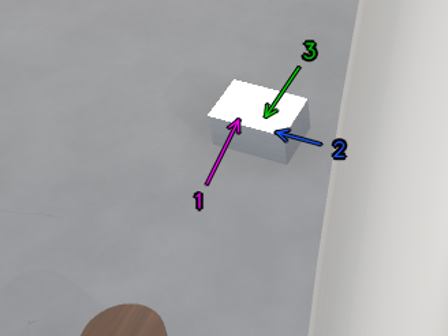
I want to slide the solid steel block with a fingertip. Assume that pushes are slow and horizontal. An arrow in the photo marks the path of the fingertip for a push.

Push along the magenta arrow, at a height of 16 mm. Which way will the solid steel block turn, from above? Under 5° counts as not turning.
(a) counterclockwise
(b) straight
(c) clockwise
c
